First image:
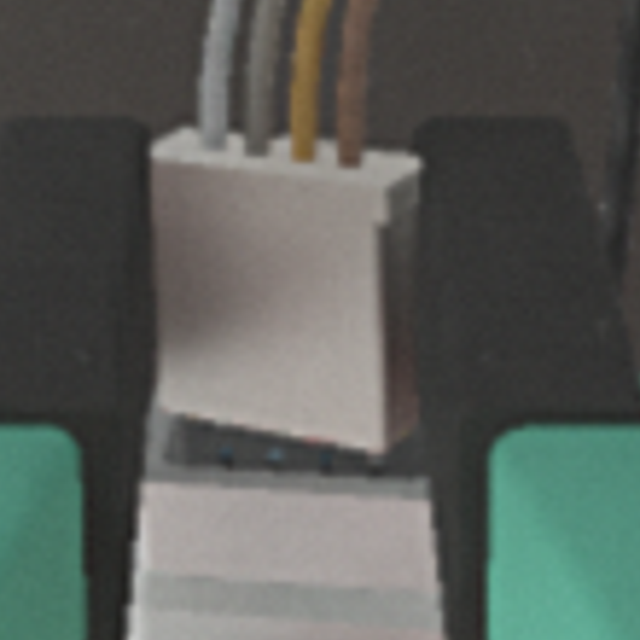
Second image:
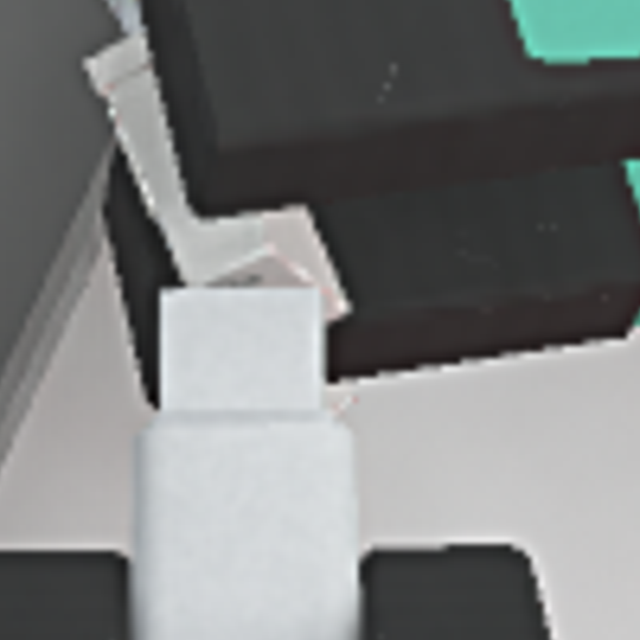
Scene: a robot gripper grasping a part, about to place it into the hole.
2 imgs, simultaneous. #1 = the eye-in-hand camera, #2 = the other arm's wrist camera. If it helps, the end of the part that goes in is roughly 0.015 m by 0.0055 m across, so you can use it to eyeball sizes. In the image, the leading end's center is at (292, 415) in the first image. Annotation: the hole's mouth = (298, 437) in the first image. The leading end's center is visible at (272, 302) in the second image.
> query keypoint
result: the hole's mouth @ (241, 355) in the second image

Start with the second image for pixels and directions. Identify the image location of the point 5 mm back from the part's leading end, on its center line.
(241, 229)
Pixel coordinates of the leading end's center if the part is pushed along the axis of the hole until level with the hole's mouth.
(273, 355)
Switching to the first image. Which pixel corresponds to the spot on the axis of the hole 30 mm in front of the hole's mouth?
(268, 12)
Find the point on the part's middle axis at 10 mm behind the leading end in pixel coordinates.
(284, 248)
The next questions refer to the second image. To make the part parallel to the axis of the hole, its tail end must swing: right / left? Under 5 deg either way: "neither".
Right
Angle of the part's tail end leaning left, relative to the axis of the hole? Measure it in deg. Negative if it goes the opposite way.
20
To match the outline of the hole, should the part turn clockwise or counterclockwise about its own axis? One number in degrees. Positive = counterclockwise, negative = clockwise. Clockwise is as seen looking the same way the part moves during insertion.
21
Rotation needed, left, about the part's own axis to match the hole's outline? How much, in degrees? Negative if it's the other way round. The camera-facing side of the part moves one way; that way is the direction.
-21
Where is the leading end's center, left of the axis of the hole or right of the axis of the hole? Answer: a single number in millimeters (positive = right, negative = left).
2
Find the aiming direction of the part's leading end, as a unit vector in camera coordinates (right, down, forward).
[0.35, 0.84, -0.42]
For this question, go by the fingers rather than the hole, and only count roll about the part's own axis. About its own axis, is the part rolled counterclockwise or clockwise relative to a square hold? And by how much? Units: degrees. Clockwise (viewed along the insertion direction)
30 deg clockwise
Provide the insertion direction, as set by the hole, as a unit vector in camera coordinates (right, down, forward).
[0.00, 0.88, -0.47]
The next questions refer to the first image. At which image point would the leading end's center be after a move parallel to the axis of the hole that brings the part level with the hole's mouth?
(295, 459)
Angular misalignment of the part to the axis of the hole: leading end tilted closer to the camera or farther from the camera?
Closer
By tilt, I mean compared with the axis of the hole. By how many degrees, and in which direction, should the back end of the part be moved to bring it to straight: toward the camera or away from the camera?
20°, toward the camera
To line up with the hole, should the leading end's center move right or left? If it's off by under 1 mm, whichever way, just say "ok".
ok
